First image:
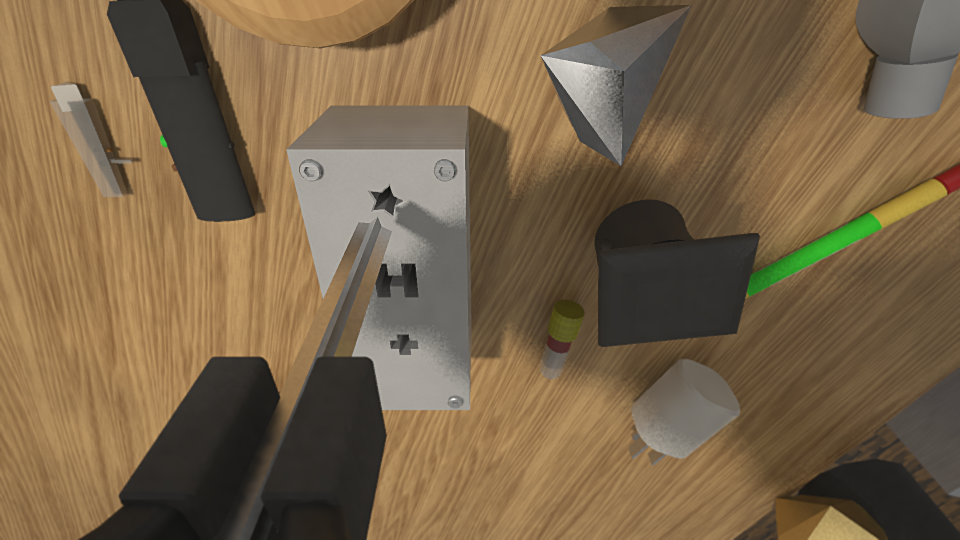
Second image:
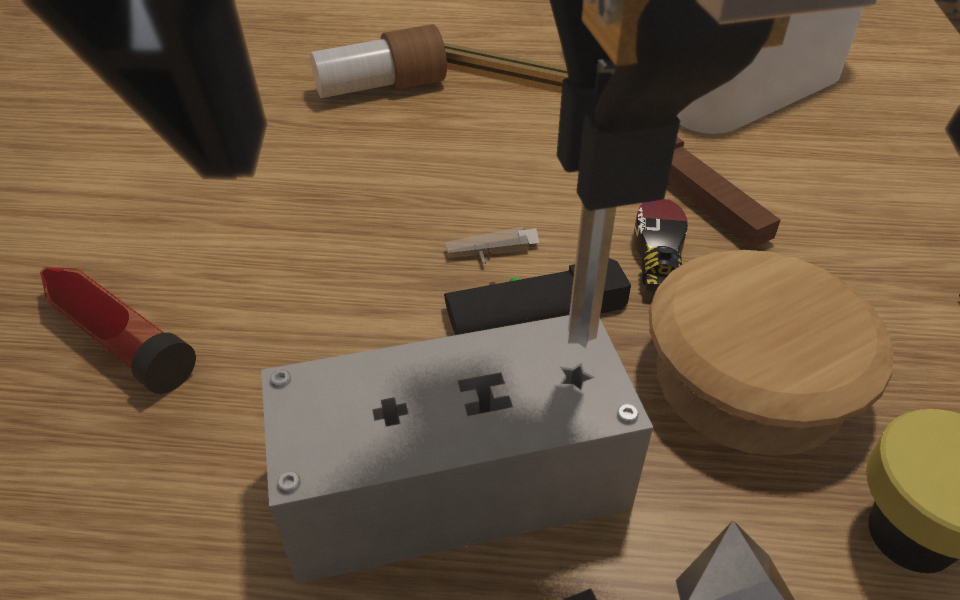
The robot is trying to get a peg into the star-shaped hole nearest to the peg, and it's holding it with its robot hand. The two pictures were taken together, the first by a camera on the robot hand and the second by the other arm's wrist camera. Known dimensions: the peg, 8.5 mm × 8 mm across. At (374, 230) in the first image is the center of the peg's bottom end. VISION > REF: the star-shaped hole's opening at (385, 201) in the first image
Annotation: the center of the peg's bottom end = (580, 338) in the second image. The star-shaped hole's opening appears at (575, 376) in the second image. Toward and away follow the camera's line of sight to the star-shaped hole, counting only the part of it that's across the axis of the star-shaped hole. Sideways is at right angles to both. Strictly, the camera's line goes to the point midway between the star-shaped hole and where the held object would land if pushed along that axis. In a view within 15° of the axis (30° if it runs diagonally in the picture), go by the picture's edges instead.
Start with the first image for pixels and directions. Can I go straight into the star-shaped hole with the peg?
Yes. It's lined up and straight, so slide it straight in.
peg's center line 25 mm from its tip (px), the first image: (351, 289)
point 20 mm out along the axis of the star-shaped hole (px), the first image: (372, 237)
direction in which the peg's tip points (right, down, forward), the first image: [0.00, -0.56, 0.83]
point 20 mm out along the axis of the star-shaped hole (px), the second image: (581, 329)
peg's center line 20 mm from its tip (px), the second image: (587, 286)
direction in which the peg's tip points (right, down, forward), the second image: [0.00, 0.71, 0.70]
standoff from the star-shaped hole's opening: 16.5 mm
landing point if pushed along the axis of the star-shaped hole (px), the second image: (575, 376)
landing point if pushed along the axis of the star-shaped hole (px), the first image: (385, 201)
